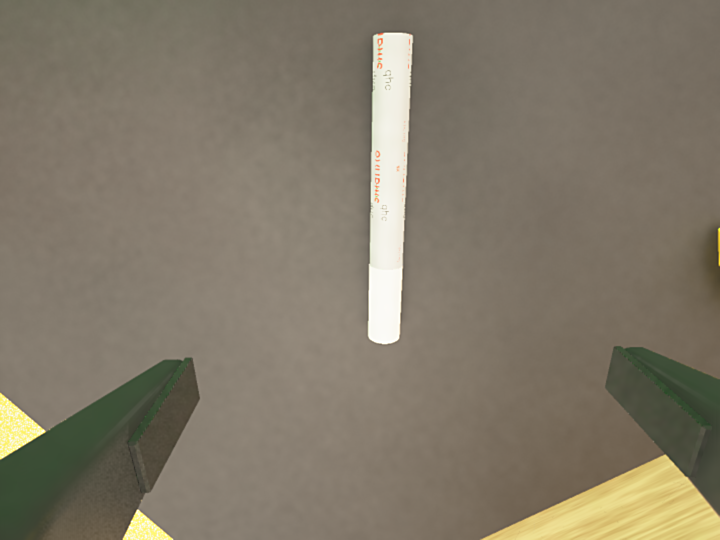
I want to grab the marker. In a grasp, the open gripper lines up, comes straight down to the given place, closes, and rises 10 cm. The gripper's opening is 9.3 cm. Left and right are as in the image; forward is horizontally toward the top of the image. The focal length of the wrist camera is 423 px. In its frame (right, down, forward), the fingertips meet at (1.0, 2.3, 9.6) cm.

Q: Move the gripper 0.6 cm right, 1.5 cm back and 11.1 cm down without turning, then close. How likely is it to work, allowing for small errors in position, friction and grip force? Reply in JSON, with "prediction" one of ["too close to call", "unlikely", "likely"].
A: {"prediction": "too close to call"}

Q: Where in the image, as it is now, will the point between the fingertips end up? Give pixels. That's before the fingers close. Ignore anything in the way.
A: (388, 266)
